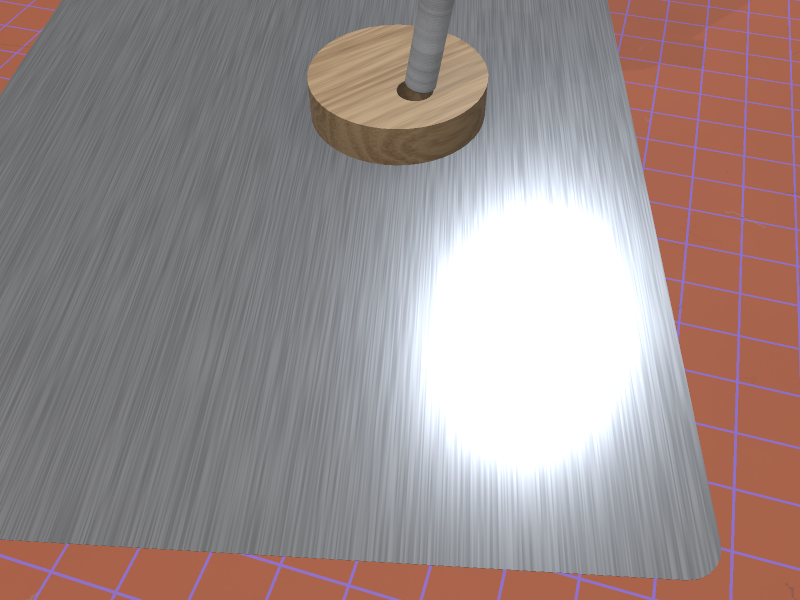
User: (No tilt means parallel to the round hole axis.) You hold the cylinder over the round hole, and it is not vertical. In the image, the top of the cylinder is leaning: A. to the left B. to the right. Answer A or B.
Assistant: B

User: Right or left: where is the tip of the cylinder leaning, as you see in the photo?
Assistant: left

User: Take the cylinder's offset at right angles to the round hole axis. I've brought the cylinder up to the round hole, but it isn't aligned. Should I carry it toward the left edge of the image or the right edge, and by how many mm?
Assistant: The left edge, 2.1 mm

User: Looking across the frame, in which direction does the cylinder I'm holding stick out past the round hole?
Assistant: To the right.
